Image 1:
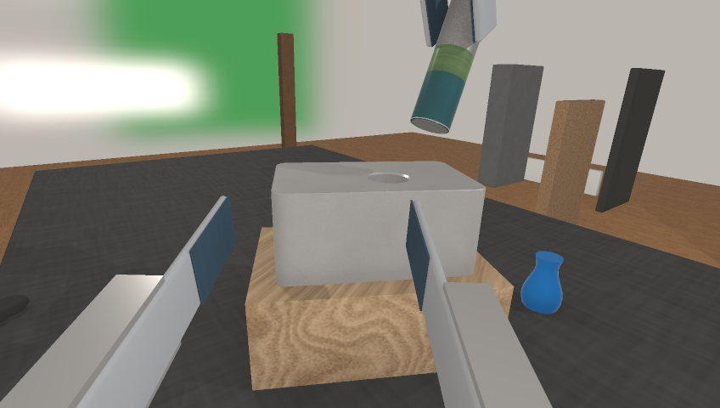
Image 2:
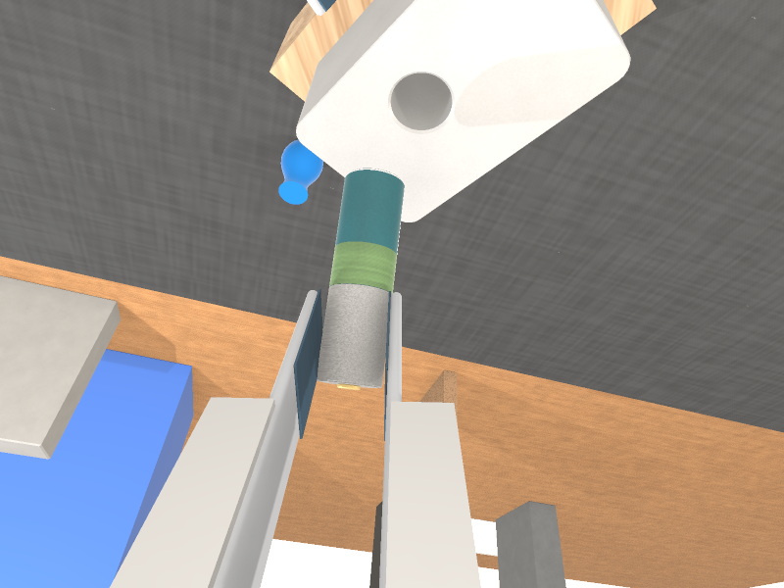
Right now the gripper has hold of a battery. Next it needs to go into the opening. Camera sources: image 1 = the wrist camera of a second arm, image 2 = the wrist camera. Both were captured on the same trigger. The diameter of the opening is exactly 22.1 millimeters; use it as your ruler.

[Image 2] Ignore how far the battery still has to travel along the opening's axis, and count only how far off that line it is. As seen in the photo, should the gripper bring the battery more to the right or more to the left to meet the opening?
It should bring it more to the right.

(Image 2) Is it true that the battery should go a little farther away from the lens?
No

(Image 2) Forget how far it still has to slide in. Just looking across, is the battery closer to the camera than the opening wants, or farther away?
farther away

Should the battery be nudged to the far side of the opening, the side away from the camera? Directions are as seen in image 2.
No

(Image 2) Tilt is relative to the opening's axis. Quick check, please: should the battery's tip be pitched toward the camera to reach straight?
No
